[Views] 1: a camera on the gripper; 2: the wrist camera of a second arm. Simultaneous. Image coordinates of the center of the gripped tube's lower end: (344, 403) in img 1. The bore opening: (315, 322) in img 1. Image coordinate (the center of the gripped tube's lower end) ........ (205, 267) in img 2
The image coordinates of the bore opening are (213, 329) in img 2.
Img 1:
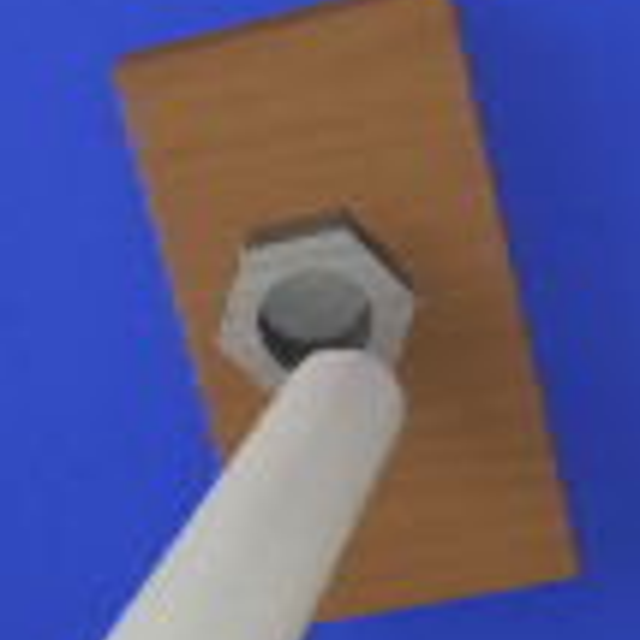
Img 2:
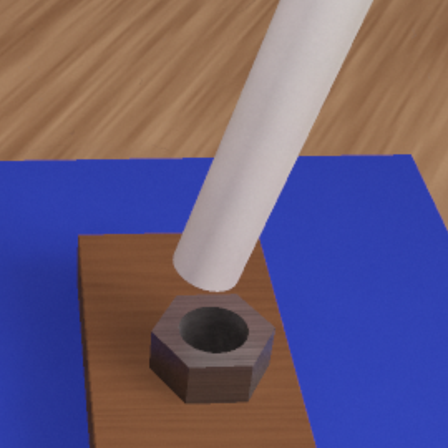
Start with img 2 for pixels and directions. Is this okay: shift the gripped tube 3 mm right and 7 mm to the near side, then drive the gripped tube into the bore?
No. Tilt the gripped tube's rear end 14° left, pivoting on its tip. Then make that move, and slide it straight in.
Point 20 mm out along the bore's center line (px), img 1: (320, 378)
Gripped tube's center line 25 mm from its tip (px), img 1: (295, 487)
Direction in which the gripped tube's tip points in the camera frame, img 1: [0.38, -0.24, 0.89]
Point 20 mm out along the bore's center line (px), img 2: (222, 251)
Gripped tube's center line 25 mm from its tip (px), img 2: (249, 169)
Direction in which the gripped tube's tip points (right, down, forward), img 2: [-0.27, 0.67, 0.69]
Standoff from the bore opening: 10 mm
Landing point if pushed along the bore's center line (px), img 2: (201, 306)
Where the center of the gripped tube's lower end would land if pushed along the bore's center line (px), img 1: (340, 373)
